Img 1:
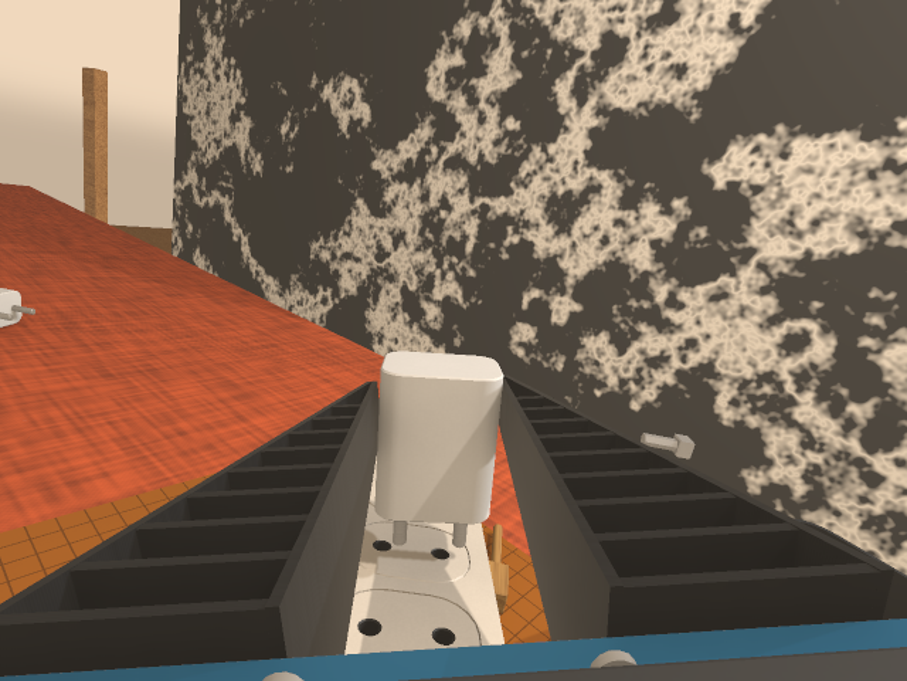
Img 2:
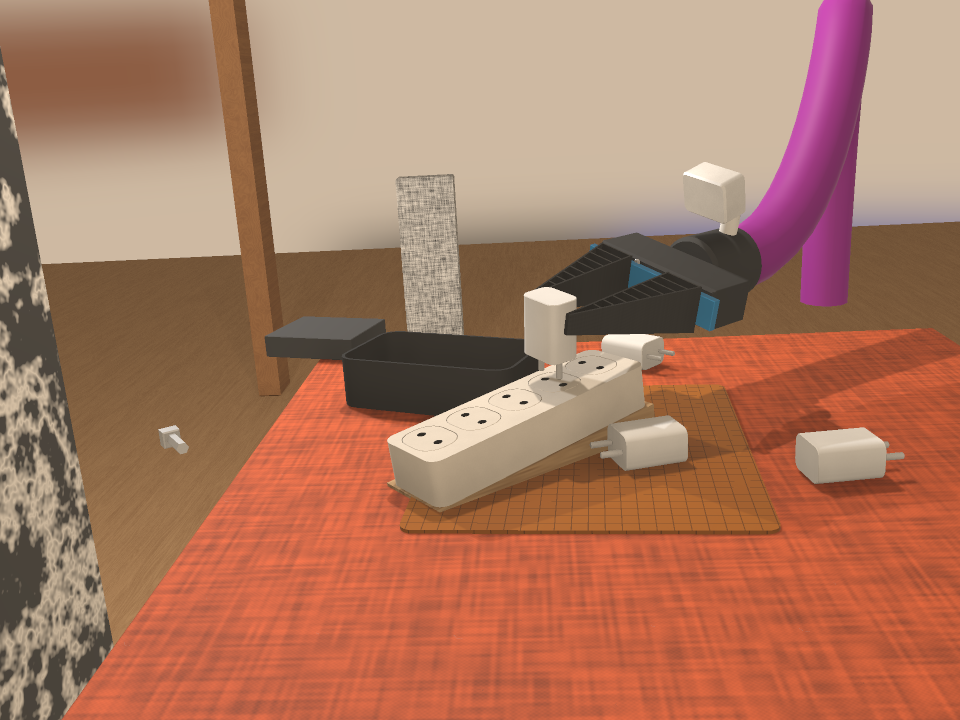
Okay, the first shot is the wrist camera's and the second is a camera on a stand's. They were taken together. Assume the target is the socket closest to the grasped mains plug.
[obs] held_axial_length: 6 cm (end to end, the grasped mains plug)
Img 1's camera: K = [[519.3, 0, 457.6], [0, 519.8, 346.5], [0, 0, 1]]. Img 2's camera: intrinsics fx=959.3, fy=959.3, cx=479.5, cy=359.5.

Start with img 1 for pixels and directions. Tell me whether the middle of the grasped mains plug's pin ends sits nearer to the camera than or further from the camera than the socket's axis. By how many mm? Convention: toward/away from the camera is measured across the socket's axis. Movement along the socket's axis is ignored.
nearer, 1.2 mm
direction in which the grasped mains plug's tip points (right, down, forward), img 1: [-0.08, 0.97, 0.24]
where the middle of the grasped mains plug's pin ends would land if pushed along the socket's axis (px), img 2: (551, 379)
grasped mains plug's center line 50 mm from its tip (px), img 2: (550, 309)
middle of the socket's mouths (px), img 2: (554, 381)
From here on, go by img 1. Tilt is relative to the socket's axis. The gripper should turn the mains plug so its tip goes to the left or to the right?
So the tip goes to the left.
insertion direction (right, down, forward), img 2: [0.15, 0.93, 0.35]
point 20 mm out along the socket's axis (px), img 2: (550, 355)
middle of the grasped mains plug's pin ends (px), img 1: (429, 543)
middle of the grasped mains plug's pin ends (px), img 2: (550, 374)
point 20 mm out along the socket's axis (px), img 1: (422, 492)
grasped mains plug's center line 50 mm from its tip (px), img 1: (440, 395)
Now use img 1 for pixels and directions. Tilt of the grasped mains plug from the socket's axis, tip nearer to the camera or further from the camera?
further
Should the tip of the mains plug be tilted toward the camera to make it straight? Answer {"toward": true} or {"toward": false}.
{"toward": true}
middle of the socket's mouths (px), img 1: (411, 549)
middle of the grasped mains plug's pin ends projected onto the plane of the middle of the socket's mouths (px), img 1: (427, 554)
